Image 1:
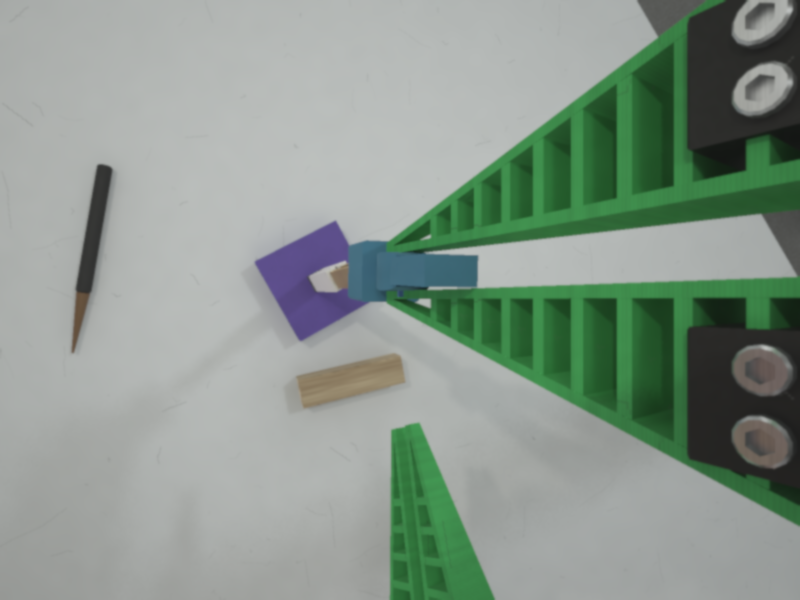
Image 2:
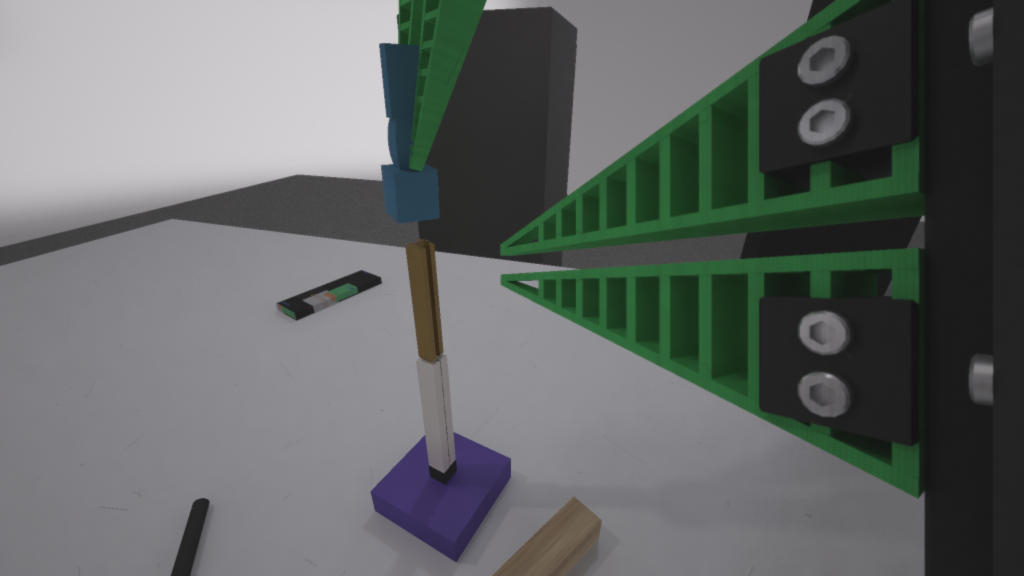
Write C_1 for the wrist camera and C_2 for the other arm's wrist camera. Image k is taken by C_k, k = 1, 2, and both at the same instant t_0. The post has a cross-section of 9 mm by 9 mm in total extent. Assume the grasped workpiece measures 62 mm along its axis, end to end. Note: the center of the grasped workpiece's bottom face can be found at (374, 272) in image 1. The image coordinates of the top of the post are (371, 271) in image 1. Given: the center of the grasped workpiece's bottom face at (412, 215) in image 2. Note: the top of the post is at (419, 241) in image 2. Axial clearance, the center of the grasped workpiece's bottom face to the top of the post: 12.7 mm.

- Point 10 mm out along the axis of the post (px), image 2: (417, 219)
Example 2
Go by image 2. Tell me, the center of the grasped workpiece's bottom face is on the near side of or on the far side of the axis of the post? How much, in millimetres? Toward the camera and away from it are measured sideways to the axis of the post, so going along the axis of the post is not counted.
Near side, 2 mm
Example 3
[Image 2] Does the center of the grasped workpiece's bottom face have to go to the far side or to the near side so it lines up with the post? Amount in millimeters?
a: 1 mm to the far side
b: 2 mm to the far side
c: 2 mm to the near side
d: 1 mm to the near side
b
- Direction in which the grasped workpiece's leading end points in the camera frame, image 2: [-0.04, 0.88, 0.47]
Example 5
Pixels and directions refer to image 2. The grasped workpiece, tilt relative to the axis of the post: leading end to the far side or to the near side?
Far side
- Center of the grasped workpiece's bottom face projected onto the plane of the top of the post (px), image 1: (365, 273)
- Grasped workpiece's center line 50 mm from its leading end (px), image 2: (402, 82)
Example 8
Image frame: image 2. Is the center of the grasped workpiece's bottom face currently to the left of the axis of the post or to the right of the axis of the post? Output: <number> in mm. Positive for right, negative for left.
-2
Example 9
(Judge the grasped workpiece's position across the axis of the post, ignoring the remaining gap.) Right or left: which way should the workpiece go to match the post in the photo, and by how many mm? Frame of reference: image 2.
Right, 2 mm
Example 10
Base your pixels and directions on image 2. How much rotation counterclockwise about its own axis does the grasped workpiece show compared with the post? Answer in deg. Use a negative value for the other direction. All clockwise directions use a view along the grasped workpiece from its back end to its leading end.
-29
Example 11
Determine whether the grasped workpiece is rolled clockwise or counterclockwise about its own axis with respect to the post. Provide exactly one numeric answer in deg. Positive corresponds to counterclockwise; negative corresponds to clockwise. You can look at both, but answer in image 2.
-29
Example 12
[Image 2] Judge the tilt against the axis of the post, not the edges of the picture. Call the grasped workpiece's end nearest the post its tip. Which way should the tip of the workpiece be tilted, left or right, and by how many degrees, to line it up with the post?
Right, 2 degrees
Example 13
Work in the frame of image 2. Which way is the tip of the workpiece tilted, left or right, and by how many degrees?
Left, 2 degrees
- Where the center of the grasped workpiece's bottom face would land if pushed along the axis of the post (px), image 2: (415, 243)
